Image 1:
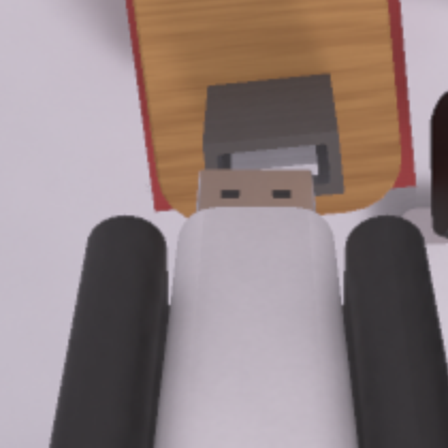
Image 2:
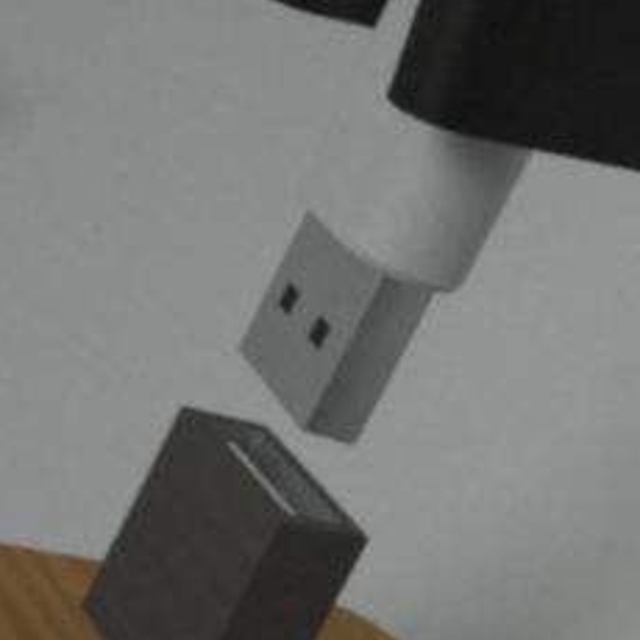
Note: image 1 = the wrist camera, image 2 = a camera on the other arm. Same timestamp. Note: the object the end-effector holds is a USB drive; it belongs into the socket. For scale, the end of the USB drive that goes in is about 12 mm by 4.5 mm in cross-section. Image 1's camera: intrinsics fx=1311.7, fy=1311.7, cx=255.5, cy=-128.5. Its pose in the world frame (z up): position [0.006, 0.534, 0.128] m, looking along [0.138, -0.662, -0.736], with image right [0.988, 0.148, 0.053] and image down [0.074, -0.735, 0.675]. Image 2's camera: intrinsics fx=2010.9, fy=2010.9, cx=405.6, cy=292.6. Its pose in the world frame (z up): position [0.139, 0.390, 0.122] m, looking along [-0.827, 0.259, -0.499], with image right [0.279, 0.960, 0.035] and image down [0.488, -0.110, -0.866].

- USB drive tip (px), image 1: (256, 188)
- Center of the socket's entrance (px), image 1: (273, 169)
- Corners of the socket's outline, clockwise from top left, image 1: (216, 154), (327, 143), (331, 183), (220, 194)
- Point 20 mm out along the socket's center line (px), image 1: (276, 264)
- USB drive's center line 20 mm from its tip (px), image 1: (256, 290)
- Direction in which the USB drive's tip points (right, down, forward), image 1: [0.00, -0.23, 0.97]
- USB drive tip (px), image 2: (293, 397)
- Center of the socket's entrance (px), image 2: (273, 470)
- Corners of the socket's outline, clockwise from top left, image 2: (205, 418), (260, 431), (344, 524), (288, 512)
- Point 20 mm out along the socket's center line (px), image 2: (408, 209)
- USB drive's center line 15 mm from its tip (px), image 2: (394, 202)
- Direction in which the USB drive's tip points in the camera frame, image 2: [-0.45, 0.87, 0.22]
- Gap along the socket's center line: 4.7 mm
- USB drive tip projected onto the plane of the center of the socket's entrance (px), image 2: (263, 456)
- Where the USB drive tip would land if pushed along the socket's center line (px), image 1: (256, 168)
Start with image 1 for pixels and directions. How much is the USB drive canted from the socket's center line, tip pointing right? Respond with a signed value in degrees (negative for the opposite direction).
0
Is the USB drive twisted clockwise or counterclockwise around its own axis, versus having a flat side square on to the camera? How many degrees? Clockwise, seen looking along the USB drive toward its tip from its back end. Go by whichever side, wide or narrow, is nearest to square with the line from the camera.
0 deg
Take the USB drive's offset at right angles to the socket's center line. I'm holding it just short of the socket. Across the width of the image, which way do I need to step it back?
To the right.
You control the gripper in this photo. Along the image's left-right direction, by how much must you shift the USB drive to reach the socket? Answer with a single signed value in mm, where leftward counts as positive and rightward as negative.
-2.0 mm
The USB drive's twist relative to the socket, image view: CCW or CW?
CW
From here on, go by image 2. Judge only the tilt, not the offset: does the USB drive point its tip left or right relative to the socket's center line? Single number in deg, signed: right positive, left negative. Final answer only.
0
